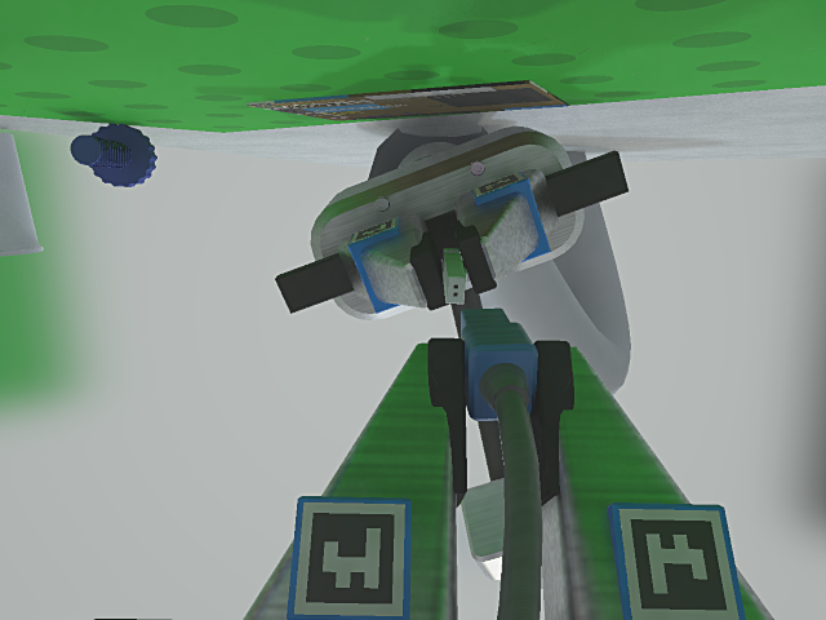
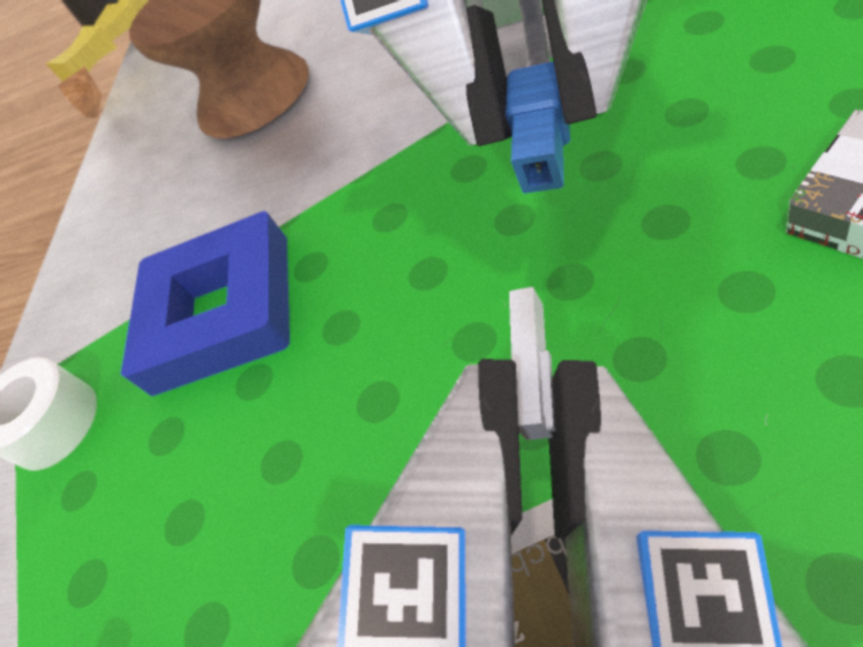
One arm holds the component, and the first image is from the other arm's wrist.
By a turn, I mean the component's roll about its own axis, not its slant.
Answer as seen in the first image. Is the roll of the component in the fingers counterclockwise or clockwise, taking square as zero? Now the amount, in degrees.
23 degrees clockwise
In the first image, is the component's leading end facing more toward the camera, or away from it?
Toward
